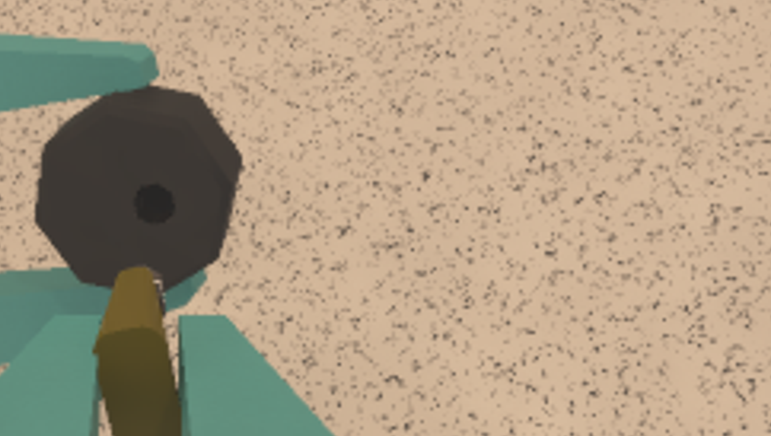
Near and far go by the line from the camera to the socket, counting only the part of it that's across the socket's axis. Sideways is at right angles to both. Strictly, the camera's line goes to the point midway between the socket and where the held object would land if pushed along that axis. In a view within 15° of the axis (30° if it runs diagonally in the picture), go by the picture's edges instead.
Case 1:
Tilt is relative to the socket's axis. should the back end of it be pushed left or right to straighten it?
left

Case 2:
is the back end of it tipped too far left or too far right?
right

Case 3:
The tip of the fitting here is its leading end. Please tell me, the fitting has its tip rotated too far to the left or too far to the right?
Too far to the left.

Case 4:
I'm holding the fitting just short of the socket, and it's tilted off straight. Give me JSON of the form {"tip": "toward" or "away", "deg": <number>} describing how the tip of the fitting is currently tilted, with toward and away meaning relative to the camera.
{"tip": "away", "deg": 7}

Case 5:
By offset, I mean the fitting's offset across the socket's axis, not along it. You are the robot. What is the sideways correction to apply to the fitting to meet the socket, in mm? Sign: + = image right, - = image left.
-3.2 mm
